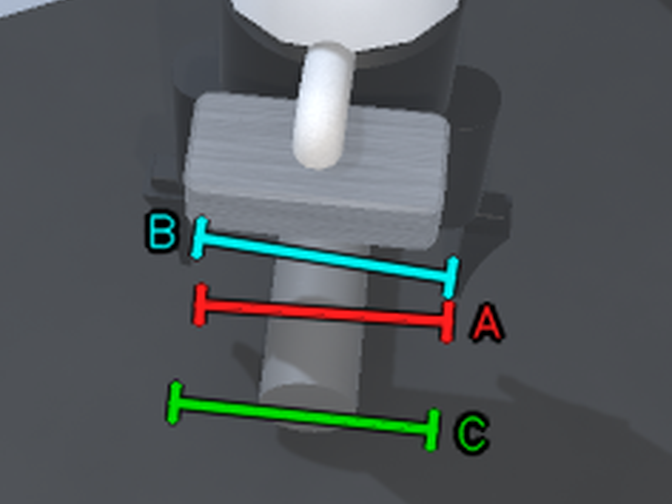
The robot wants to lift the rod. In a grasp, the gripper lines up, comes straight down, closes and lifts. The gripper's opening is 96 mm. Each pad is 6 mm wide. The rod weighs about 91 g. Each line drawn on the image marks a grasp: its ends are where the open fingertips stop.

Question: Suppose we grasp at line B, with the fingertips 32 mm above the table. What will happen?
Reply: It slips out of the fingers as they lift.
